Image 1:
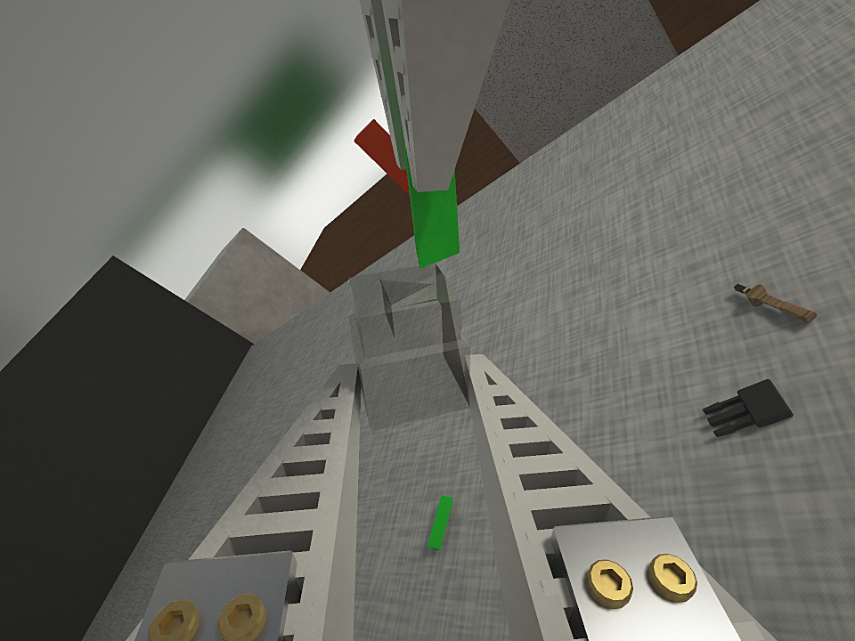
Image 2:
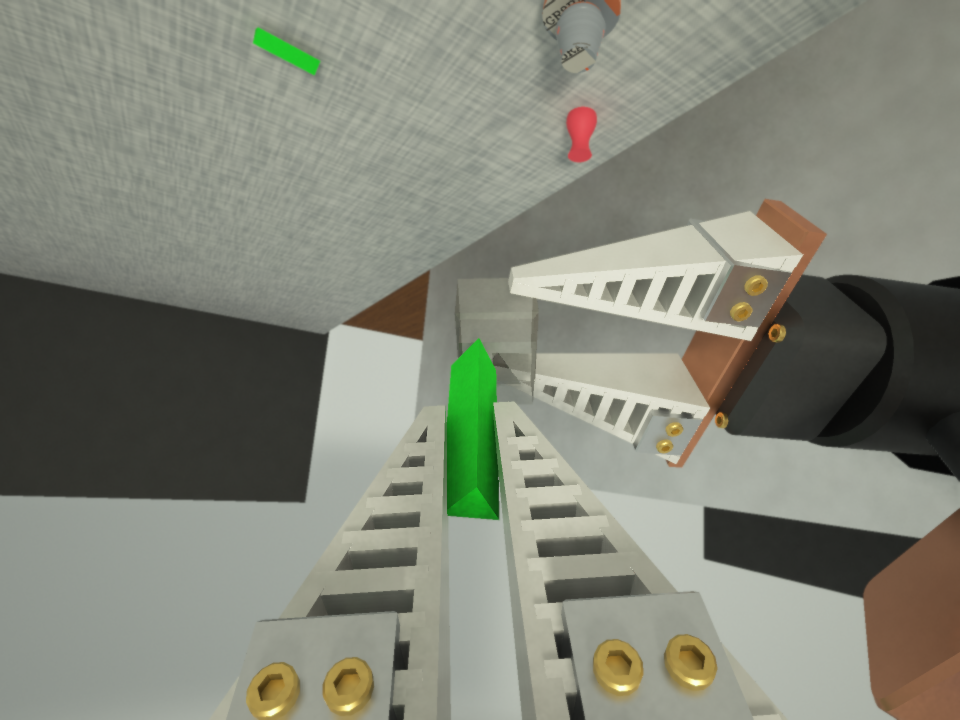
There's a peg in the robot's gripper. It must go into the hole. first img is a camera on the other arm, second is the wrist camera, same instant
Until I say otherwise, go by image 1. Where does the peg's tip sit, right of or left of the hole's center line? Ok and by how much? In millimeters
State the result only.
Right, 7 mm
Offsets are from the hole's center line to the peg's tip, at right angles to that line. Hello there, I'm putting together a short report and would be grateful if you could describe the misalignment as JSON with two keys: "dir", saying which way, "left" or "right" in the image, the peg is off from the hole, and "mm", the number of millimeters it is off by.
{"dir": "right", "mm": 7}
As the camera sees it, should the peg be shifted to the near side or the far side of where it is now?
the near side
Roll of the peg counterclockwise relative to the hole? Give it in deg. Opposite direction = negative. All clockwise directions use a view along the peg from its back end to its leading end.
-9
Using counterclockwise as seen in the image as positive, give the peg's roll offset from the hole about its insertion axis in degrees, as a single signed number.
-9
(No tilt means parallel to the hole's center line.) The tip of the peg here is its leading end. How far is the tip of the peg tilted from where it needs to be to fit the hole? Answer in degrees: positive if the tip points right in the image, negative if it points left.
+2°
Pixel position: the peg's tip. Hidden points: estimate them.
[431, 256]
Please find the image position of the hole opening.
[401, 287]
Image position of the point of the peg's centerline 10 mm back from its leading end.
[427, 215]
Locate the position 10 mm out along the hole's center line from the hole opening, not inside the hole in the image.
[397, 246]
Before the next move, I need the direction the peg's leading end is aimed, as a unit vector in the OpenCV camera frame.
[0.09, 0.84, 0.54]
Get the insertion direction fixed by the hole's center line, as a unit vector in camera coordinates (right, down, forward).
[0.05, 0.85, 0.53]
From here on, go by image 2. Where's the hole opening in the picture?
[497, 375]
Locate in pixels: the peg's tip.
[475, 358]
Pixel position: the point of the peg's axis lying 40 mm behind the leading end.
[472, 496]
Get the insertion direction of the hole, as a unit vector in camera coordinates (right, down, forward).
[0.01, -0.62, 0.78]
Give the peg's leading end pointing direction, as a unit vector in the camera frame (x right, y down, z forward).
[0.01, -0.65, 0.76]
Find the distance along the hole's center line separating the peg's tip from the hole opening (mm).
4 mm
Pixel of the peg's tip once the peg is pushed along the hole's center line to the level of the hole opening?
[475, 348]
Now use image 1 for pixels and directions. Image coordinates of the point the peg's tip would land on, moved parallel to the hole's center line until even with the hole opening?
[432, 271]
